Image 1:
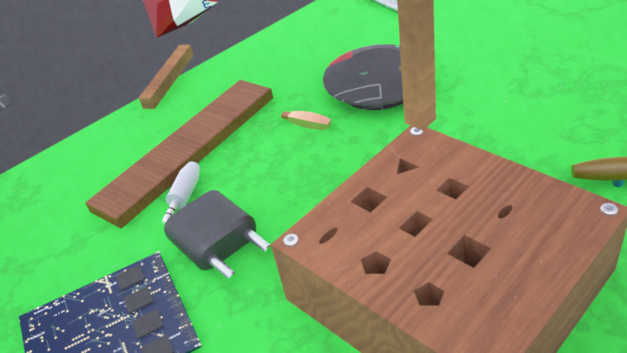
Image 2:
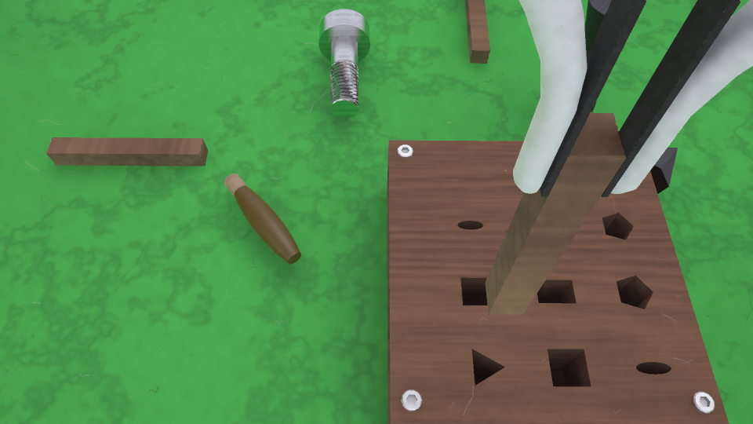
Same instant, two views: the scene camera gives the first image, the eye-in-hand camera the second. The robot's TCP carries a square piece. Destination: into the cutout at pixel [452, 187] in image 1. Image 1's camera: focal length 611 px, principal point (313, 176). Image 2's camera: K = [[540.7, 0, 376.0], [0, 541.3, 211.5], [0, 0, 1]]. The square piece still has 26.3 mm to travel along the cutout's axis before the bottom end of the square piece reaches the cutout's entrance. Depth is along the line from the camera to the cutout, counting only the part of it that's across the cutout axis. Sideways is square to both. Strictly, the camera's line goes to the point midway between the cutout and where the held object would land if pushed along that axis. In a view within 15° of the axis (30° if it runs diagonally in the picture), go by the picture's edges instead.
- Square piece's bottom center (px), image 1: (420, 121)
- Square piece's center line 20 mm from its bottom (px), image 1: (418, 74)
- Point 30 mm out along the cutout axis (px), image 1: (452, 123)
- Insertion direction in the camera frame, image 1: [0.15, 0.74, 0.65]
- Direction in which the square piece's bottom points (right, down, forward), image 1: [0.15, 0.74, 0.65]
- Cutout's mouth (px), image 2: (476, 290)
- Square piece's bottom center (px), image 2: (503, 298)
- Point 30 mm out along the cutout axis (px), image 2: (496, 242)
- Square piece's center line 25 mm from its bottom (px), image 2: (529, 250)
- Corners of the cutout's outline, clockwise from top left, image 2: (460, 277), (490, 277), (493, 305), (463, 304)
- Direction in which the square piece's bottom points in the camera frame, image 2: [0.00, 0.52, 0.86]
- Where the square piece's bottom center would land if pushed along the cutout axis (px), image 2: (484, 334)
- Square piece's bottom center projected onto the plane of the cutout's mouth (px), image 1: (422, 176)

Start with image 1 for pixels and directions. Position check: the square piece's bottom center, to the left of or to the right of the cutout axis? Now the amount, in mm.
11 mm left

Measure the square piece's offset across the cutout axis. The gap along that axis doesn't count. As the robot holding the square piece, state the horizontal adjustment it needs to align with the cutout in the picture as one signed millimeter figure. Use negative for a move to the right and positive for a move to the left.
-11 mm

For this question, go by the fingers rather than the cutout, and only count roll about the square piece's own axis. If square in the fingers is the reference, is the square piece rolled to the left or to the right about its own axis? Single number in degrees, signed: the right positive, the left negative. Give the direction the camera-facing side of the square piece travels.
0

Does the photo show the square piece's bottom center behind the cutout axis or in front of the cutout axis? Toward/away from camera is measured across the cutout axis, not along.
Behind

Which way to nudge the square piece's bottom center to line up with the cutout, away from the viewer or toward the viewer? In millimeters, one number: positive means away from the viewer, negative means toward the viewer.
-7

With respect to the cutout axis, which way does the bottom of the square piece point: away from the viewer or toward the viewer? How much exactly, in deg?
0°

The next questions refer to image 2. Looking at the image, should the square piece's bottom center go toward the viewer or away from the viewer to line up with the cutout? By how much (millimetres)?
11 mm away

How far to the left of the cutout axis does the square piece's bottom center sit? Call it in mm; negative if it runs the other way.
-7

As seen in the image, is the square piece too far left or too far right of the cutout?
Too far right
